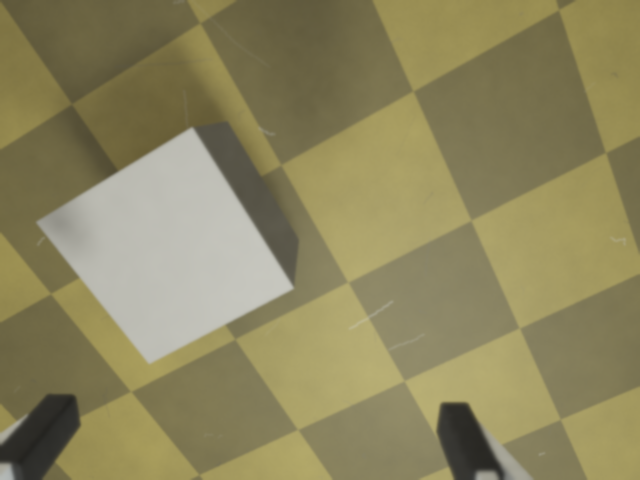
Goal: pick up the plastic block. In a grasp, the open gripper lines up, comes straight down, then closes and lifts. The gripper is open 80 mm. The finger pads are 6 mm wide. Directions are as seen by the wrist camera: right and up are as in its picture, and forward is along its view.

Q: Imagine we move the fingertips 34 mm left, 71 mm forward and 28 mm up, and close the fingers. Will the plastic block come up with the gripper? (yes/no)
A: no

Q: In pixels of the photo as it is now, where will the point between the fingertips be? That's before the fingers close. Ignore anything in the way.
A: (198, 268)

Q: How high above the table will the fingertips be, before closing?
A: 19 mm

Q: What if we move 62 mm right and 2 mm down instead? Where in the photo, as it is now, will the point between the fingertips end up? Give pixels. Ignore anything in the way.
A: (536, 420)

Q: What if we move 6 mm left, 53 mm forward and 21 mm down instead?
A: (266, 411)

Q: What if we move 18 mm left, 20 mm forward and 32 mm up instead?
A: (203, 264)

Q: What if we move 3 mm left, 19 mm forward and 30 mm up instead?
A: (258, 271)

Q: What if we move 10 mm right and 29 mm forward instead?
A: (309, 372)

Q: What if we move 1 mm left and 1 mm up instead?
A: (255, 407)
